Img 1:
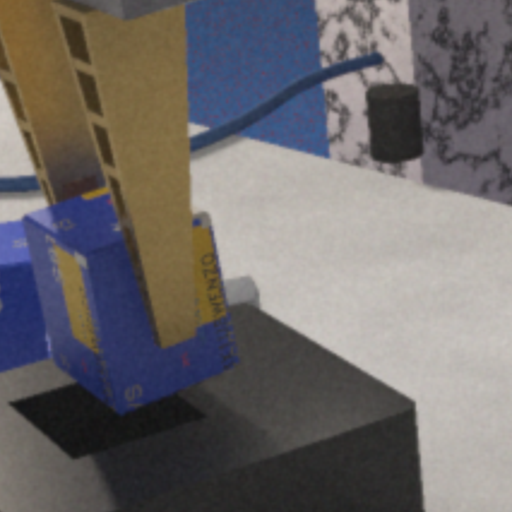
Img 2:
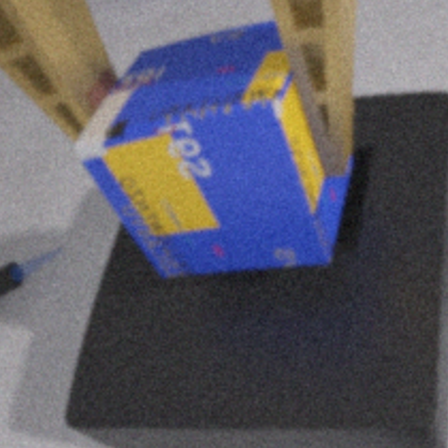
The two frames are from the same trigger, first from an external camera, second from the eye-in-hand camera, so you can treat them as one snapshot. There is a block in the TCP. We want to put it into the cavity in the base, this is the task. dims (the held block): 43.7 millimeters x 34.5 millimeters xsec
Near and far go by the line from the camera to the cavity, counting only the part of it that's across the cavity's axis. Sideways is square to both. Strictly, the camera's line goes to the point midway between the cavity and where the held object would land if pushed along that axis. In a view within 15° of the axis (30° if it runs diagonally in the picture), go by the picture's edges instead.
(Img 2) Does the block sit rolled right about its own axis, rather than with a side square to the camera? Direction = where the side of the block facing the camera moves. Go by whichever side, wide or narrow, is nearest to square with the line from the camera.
no
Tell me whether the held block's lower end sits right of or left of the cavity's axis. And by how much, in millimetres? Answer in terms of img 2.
left, 8 mm
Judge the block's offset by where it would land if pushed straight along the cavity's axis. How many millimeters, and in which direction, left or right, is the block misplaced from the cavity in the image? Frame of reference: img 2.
8 mm, left
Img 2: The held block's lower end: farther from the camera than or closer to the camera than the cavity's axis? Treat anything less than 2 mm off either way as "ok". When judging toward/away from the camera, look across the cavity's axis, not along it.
closer
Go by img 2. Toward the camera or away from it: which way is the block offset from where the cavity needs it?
Toward
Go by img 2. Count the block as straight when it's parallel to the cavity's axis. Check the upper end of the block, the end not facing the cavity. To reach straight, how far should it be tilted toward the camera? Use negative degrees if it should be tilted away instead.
4°
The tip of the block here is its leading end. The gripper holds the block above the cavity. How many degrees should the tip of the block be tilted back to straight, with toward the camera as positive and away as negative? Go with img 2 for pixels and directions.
-4°
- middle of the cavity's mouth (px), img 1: (106, 409)
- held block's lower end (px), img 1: (146, 368)
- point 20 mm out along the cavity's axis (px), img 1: (97, 339)
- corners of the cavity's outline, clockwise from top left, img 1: (6, 402), (135, 364), (208, 416), (73, 460)
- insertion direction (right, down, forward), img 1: [0.06, 0.97, 0.24]
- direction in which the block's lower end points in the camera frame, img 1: [0.13, 0.95, 0.28]
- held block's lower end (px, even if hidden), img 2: (258, 217)
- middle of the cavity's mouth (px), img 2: (283, 201)
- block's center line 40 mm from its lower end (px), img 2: (201, 89)
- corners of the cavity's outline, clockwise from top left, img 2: (225, 163), (374, 146), (357, 251), (192, 265)
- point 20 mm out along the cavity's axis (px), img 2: (259, 151)
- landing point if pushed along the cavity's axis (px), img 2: (270, 237)
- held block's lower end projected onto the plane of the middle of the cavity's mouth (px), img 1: (150, 398)
